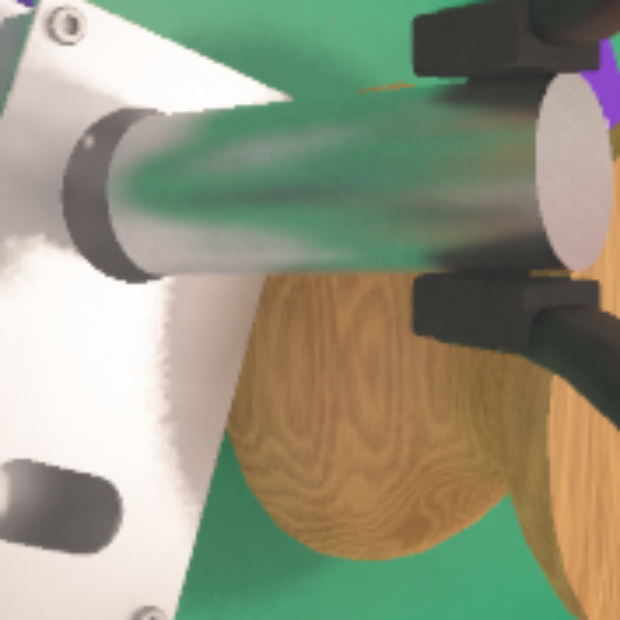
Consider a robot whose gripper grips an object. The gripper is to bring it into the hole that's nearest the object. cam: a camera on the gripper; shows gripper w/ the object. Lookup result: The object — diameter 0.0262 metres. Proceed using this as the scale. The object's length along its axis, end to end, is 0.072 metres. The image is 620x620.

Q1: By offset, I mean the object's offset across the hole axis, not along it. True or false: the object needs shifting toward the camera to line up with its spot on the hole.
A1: True
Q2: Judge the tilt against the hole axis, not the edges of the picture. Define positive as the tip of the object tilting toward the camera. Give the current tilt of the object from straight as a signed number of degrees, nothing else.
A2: 16
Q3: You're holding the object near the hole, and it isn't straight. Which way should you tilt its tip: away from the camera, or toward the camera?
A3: away
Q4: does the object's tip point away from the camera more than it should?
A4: no
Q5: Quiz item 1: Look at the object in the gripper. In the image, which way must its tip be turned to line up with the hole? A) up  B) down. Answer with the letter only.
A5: A
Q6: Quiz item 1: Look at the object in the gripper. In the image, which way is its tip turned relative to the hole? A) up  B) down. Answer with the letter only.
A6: B
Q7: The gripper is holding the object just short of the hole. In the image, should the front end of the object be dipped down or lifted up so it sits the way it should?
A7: up
